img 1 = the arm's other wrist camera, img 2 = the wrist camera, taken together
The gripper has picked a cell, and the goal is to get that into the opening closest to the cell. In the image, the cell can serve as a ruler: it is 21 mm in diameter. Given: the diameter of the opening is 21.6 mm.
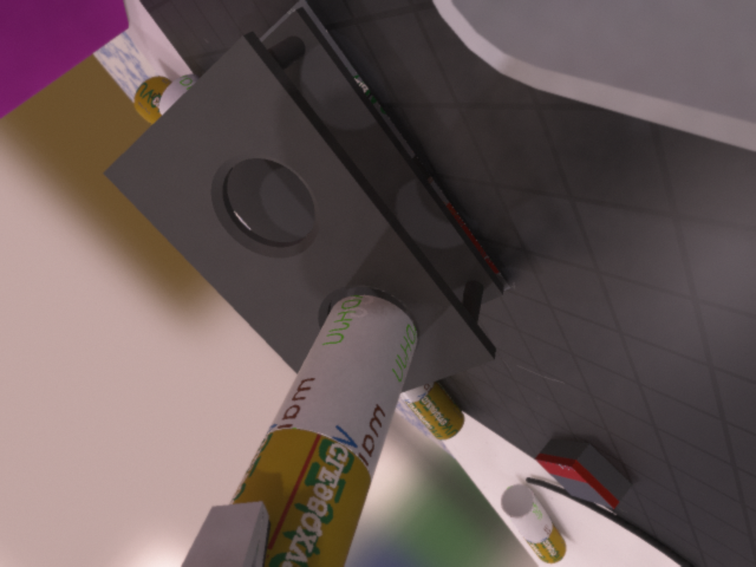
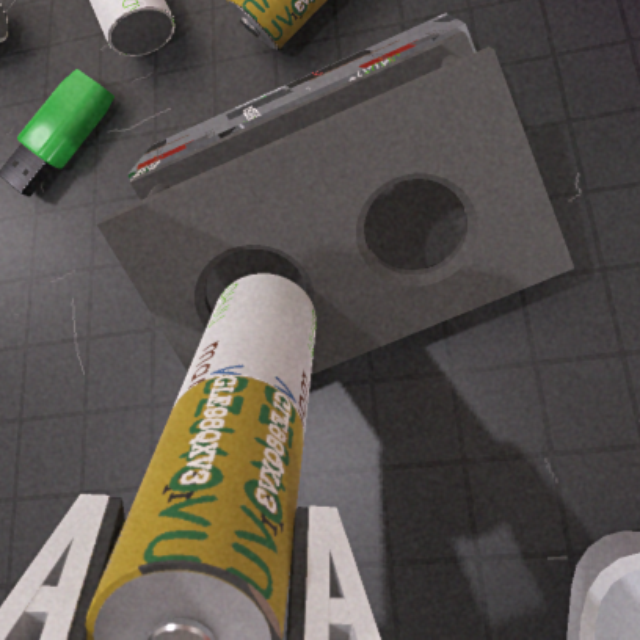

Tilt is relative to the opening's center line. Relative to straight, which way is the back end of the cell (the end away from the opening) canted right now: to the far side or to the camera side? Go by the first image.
Far side
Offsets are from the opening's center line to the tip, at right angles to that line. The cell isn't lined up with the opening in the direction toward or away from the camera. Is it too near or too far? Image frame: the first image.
Too near
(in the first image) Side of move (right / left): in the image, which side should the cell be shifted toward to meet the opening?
Left
